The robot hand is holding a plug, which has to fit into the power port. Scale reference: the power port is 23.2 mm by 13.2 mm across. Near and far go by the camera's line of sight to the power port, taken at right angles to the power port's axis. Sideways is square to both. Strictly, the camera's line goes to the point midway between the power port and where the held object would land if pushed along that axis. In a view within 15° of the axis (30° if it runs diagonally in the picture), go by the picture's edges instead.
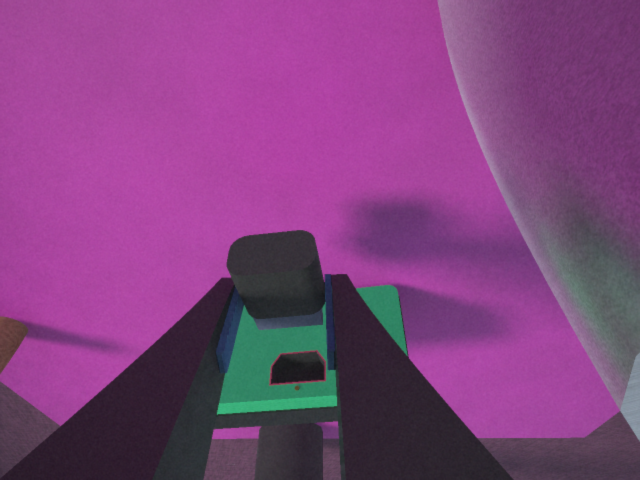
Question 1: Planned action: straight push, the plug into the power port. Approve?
Not yet. Tilt the plug's back end 3° left, pivoting on its leading end. Move the plug 6.5 mm left and 3.3 mm farther from the camera. Then slide it straight in.
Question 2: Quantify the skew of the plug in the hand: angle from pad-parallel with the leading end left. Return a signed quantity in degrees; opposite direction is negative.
-6
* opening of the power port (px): (298, 367)
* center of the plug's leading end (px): (291, 312)
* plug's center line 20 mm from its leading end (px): (280, 278)
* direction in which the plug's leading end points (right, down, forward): [0.13, 0.68, 0.73]
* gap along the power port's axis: 42.6 mm
